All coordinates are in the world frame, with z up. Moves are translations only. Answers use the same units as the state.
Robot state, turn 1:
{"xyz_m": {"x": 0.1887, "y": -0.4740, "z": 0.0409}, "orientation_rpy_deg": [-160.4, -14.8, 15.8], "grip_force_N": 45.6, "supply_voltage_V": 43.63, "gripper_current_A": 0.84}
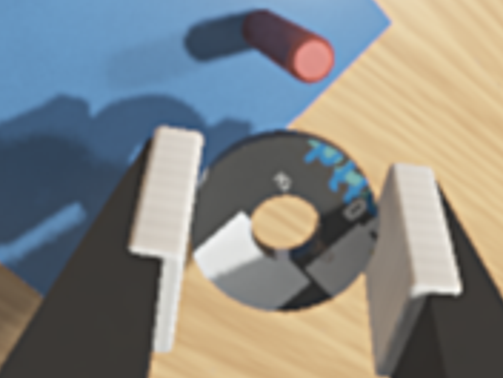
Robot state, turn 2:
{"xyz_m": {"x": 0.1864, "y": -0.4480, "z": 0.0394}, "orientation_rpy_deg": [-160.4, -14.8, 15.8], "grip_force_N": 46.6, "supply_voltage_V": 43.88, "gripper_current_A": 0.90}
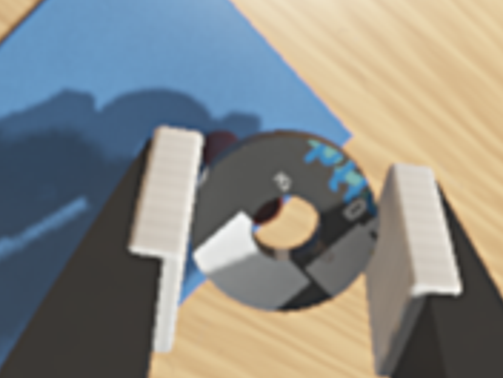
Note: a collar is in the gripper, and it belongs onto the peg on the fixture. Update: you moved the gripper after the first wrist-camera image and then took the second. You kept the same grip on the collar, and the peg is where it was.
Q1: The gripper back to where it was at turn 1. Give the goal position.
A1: {"x": 0.1887, "y": -0.4740, "z": 0.0409}
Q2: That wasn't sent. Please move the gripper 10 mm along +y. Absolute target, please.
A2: {"x": 0.1864, "y": -0.4380, "z": 0.0394}
